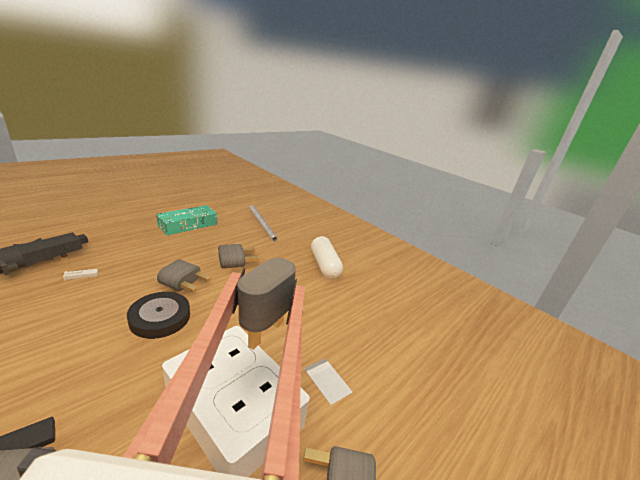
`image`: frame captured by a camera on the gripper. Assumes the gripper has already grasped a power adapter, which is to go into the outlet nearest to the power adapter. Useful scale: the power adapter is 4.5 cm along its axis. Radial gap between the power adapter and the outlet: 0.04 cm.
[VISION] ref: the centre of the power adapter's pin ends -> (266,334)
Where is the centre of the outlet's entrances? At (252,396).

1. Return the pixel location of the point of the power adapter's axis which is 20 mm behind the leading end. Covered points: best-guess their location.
(267,308)
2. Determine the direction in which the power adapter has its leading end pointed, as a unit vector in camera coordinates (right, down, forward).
[-0.09, 0.88, 0.47]
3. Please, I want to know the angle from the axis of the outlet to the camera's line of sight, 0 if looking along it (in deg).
36
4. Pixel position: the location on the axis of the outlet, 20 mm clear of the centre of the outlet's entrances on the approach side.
(253,376)
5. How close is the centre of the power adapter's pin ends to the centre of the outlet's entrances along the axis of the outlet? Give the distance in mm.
55.3 mm
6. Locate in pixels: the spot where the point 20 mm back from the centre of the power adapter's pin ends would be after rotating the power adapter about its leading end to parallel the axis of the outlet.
(268,309)
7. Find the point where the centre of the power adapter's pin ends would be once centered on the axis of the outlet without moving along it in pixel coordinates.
(255,336)
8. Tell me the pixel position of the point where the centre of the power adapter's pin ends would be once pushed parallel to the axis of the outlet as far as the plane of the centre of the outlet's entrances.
(262,393)
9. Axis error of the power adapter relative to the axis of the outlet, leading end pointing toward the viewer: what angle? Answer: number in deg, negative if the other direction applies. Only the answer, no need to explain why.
0
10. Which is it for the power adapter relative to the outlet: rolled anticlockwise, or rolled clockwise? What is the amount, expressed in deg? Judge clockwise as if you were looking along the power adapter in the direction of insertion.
13° anticlockwise
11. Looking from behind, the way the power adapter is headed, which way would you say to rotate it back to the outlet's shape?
Clockwise.
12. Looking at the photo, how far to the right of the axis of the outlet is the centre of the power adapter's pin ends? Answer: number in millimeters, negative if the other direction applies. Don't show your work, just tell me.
+6.4
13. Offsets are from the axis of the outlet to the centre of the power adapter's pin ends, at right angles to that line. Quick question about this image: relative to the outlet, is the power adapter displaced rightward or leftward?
It's displaced rightward.
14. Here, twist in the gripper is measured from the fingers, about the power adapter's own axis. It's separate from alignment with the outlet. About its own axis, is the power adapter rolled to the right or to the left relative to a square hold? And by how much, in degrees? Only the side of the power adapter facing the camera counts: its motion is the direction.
29° left
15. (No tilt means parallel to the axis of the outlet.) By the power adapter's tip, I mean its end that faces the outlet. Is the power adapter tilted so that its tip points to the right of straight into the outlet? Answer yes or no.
yes
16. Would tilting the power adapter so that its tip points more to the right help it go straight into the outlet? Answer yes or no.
no
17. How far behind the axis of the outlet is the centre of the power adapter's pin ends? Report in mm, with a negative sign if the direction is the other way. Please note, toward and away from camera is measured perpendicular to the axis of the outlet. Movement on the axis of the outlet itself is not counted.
+1.6
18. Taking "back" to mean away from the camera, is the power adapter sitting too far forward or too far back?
too far back
